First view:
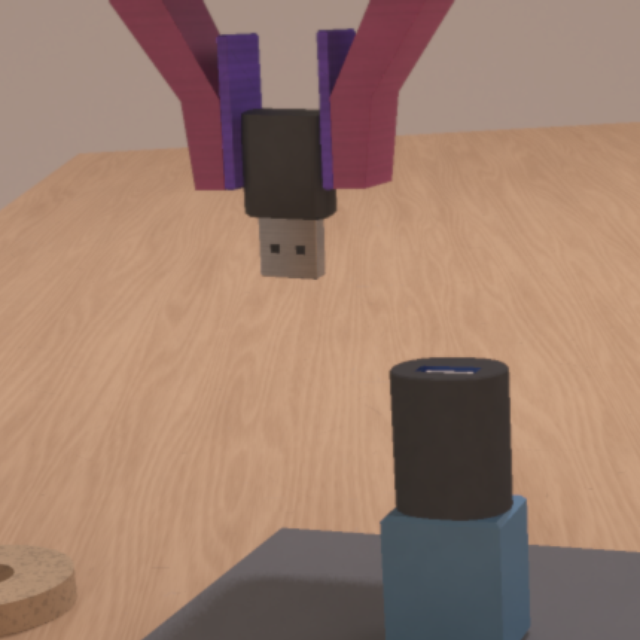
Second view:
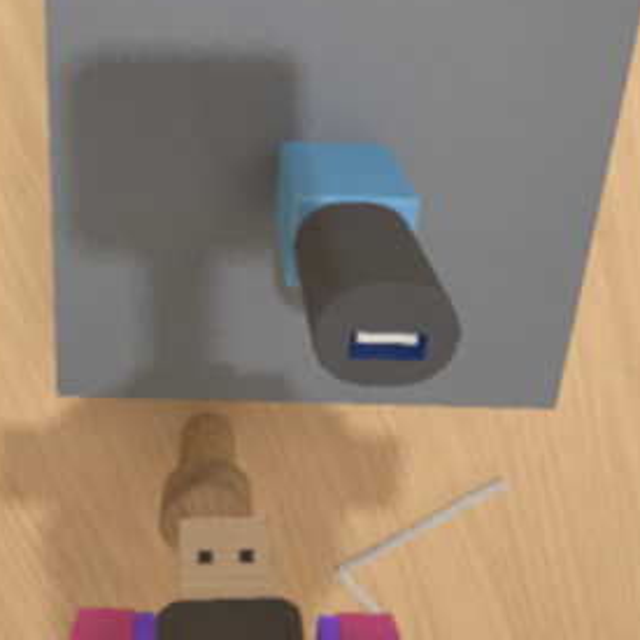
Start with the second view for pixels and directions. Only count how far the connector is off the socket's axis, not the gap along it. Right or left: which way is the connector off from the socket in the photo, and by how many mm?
Left, 28.7 mm
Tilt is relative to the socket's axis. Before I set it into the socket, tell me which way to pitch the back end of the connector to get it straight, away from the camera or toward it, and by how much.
Toward the camera by 3°
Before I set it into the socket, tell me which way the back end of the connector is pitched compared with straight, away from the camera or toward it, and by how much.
Away from the camera by 3°
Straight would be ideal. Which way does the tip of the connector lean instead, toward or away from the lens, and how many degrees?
Toward the lens, 3°
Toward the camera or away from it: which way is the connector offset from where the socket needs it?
Away
